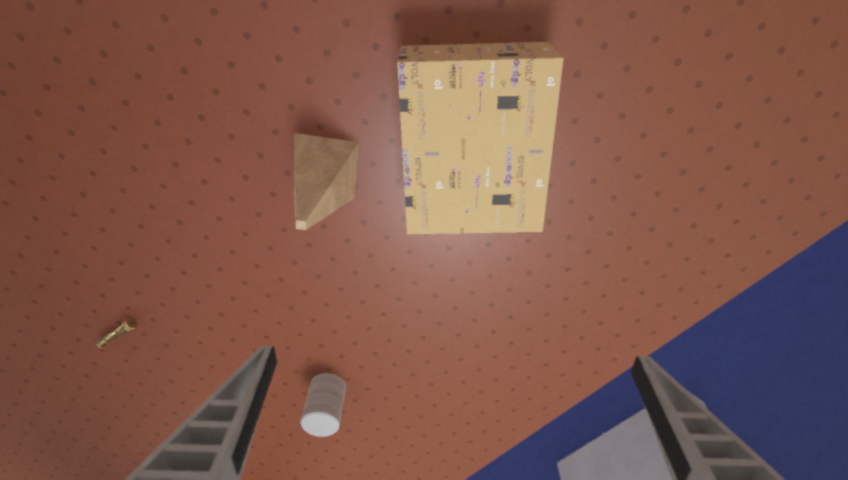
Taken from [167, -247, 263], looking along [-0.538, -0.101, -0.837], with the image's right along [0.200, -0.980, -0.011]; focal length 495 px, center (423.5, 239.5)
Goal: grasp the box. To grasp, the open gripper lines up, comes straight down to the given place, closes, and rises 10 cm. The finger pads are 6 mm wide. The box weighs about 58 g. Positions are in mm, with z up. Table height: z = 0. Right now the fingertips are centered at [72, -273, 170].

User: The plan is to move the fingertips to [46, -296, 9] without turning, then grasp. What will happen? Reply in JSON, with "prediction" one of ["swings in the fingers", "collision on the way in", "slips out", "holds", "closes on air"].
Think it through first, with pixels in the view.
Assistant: Open fingertips: [387, 181] and [553, 186]
Their height above the table: 9 mm
Way in: clear.
The fingers overlap it by 25 mm from their tips.
Width at the pads: 73 mm
Once gripped, the pads press on it head-on.
Weight: about 58 g
Center of mass: [474, 142], 29 mm horizontally from the middle of where it's gripped
The pads can hold that.
Answer: {"prediction": "holds"}

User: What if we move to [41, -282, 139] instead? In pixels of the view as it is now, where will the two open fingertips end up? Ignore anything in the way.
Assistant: [318, 353] and [587, 360]

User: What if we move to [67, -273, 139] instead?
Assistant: [300, 293] and [593, 301]
